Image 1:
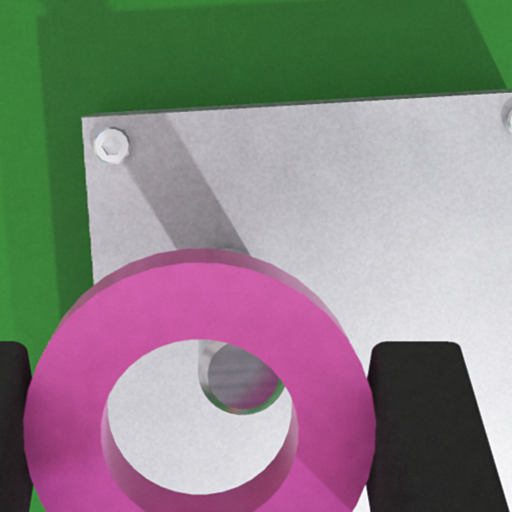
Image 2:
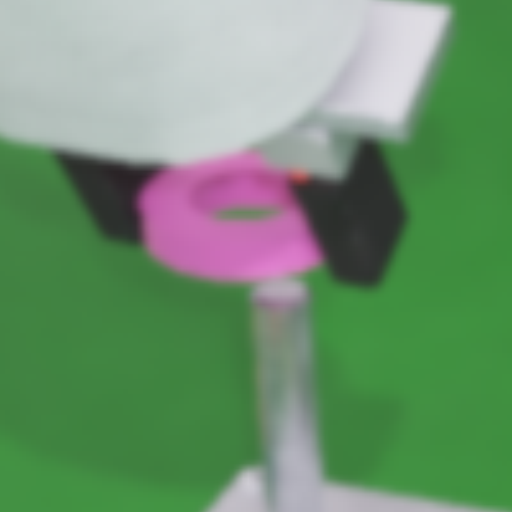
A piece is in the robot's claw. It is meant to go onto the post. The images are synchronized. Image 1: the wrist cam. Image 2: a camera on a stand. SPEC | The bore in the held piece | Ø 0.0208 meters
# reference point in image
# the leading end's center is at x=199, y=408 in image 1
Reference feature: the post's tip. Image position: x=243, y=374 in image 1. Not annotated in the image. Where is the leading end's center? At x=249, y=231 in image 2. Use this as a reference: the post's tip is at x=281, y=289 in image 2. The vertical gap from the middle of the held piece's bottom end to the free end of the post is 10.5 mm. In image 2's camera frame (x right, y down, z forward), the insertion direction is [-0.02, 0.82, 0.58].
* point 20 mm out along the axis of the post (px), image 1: x=252, y=436
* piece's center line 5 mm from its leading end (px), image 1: x=199, y=426
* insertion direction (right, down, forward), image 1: [0.00, -0.12, 0.99]
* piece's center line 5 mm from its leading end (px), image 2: x=247, y=206
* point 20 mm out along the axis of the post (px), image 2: x=274, y=186
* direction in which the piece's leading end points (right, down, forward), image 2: [0.00, 0.80, 0.61]
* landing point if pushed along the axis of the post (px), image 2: x=253, y=285
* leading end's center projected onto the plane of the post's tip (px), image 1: x=199, y=378
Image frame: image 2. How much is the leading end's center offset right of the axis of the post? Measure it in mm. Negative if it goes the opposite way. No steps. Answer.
-5.0
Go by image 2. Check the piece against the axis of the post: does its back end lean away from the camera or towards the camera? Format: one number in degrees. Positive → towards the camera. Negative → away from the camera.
2
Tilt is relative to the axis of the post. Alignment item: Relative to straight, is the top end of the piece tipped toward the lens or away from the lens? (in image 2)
The top end is tipped 2° toward the lens.
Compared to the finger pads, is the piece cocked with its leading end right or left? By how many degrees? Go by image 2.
Can't tell exactly from this view: probably between 7° left and 26° right. A closer look or another angle would help.
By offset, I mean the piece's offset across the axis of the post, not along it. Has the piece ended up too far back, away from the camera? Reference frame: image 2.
Yes
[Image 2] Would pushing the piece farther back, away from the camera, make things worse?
Yes
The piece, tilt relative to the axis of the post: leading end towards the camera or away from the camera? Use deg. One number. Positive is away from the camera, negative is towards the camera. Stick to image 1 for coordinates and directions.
-2
